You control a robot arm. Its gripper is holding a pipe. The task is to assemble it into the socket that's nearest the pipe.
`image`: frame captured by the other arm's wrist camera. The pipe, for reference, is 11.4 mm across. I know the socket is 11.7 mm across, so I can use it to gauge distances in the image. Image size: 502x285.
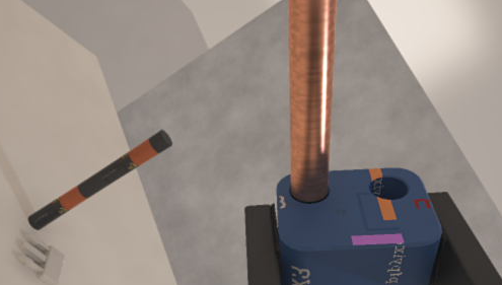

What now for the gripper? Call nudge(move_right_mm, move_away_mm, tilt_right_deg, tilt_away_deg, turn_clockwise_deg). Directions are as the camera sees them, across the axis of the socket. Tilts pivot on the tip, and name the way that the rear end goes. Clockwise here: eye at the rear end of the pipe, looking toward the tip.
nudge(0.0, 0.0, 0, 0, 0)
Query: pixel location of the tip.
[309, 190]
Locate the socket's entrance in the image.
[309, 190]
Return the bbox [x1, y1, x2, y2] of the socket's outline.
[290, 179, 328, 202]
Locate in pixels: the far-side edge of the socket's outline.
[309, 179]
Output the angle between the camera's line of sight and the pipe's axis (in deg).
52
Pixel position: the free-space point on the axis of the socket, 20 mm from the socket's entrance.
[310, 134]
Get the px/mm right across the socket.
3.3
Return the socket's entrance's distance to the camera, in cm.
15.8 cm
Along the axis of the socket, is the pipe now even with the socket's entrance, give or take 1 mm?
Yes
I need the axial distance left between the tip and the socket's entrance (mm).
0.2
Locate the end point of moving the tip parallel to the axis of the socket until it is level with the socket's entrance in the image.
[309, 190]
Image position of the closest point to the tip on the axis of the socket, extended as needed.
[309, 190]
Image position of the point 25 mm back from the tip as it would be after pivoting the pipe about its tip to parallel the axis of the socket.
[310, 118]
